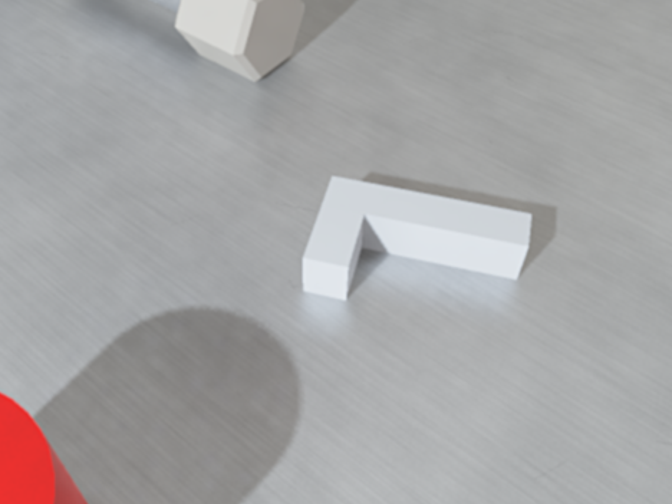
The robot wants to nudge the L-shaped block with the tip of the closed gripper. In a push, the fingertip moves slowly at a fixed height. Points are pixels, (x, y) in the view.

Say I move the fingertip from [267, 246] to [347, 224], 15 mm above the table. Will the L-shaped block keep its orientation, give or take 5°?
Yes
